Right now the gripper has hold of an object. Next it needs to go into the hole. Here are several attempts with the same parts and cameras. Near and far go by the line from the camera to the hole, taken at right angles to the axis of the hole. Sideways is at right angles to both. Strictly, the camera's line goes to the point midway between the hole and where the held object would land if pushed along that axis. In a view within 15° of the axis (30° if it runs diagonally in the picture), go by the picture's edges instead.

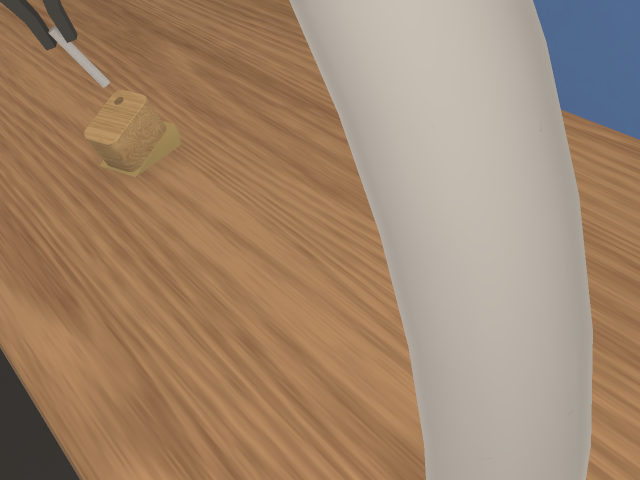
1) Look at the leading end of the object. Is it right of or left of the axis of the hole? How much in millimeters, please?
0 mm
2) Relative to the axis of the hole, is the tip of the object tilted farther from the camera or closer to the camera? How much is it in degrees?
17° closer
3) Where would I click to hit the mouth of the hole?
x=118, y=100
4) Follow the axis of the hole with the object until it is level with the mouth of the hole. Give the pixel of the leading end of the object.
x=118, y=101

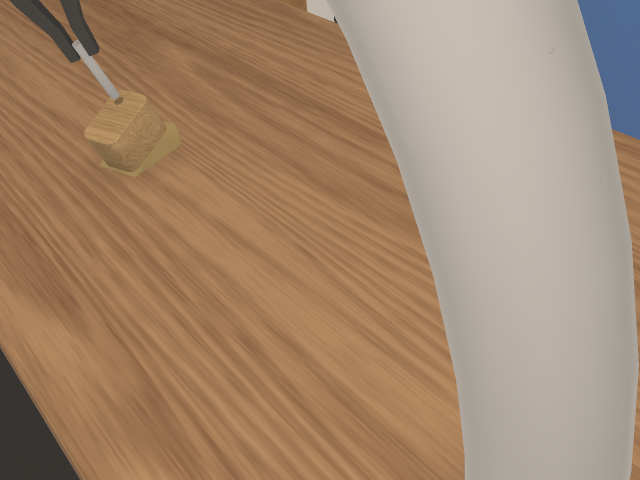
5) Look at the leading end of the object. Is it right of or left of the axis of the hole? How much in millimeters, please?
0 mm
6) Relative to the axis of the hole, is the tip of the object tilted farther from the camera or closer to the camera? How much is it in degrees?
0°
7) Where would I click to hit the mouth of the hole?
x=118, y=100
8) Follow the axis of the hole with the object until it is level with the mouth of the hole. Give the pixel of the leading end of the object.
x=118, y=100

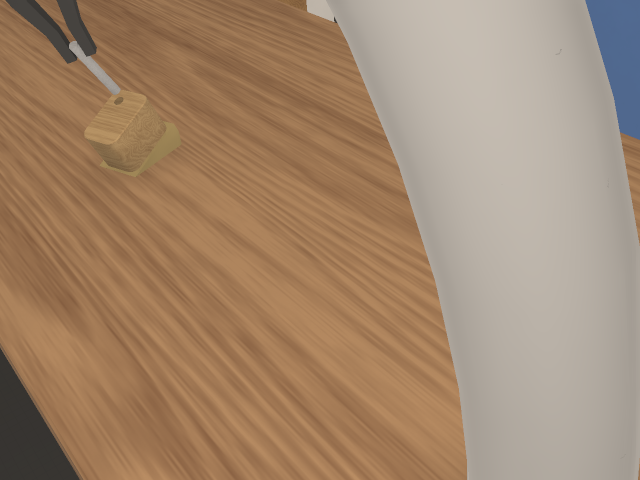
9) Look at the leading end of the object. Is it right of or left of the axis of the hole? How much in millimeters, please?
3 mm right
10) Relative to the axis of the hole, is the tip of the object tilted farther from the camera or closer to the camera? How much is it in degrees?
4° farther
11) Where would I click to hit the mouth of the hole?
x=118, y=100
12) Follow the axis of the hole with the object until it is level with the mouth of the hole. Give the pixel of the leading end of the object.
x=122, y=99

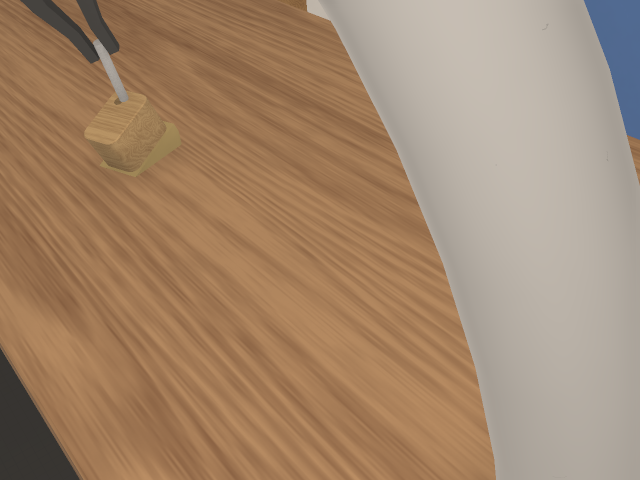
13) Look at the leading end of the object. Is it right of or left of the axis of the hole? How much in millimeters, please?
5 mm right
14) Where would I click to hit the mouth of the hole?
x=118, y=100
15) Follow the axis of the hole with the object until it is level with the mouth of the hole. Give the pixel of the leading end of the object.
x=124, y=99

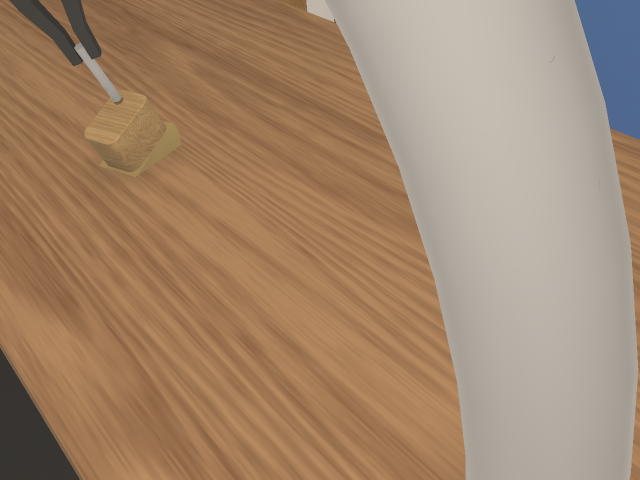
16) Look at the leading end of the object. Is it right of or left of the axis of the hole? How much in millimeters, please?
0 mm
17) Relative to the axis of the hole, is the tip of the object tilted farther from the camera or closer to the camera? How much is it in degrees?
0°
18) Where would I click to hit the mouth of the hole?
x=118, y=100
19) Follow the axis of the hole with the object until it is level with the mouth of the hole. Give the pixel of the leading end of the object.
x=118, y=100

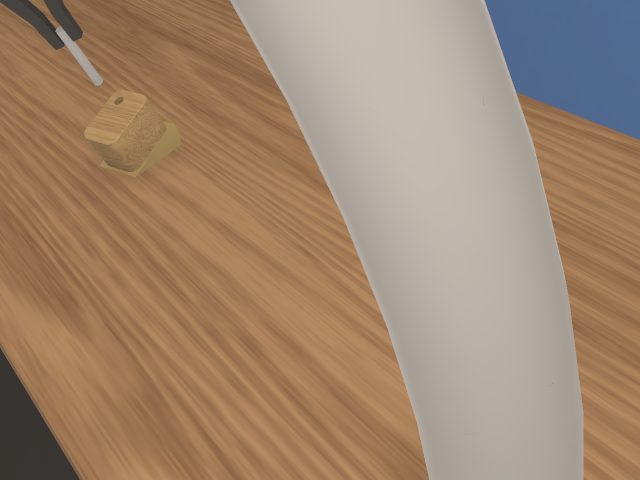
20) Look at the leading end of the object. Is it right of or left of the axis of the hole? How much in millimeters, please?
4 mm left
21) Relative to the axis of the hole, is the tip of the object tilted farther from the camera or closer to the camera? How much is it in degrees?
0°
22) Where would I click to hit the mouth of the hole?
x=118, y=100
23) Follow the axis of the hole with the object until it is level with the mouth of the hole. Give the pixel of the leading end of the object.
x=105, y=90

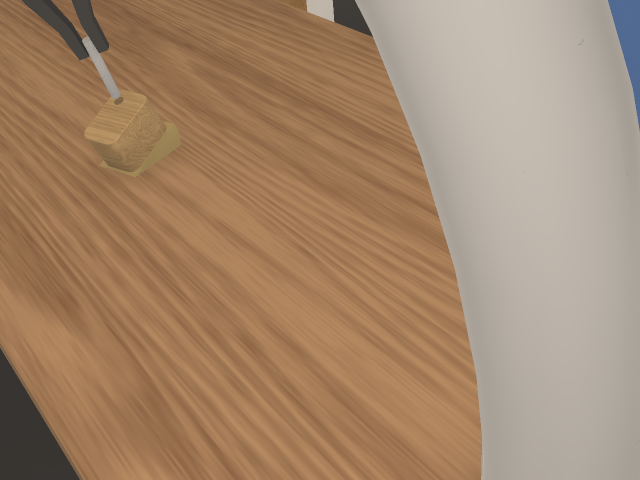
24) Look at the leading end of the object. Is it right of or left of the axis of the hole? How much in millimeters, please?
1 mm right
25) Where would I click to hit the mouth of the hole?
x=118, y=100
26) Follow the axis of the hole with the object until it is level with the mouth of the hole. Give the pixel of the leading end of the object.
x=120, y=100
